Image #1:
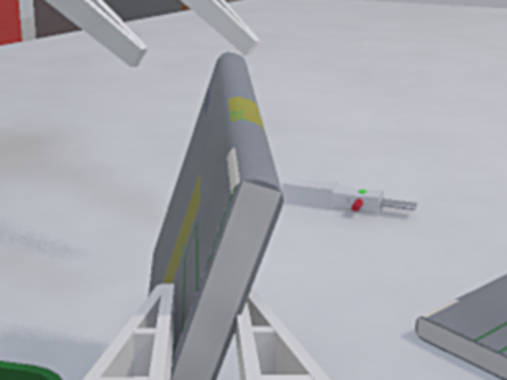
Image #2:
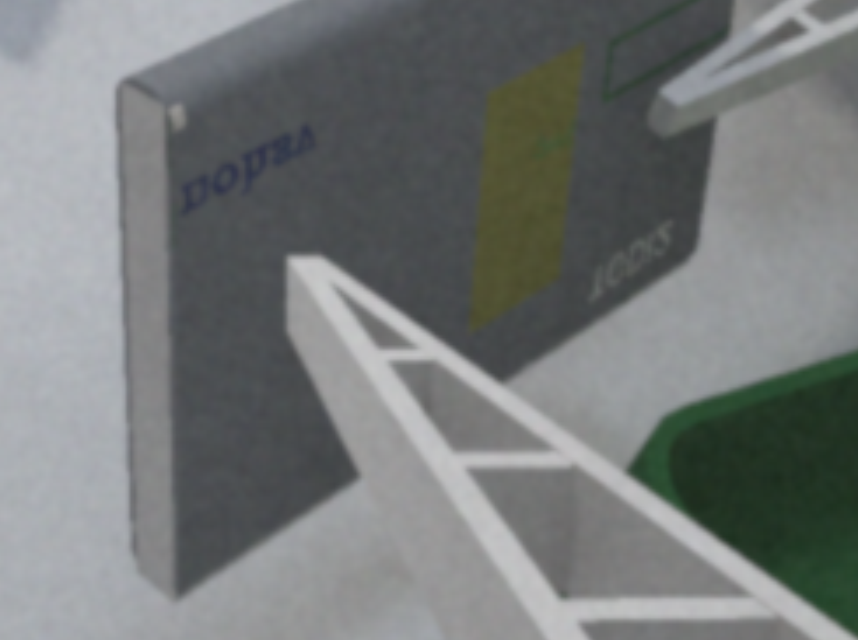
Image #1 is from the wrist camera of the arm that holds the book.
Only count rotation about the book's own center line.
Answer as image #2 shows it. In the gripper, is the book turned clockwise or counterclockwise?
Counterclockwise
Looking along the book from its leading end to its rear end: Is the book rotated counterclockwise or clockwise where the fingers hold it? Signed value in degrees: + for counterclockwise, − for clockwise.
19
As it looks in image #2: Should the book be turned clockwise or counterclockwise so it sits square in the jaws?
Clockwise
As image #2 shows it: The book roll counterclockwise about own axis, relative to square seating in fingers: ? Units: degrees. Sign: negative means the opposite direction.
19
